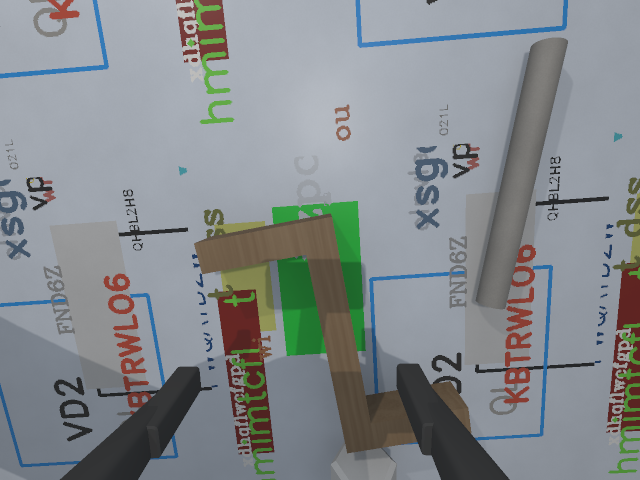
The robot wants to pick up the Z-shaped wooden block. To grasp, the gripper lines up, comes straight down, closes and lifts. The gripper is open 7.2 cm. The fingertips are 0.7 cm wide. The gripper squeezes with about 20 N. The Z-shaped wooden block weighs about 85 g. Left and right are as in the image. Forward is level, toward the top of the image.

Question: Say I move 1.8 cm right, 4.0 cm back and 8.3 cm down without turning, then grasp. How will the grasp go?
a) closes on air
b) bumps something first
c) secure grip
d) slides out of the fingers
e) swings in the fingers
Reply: c
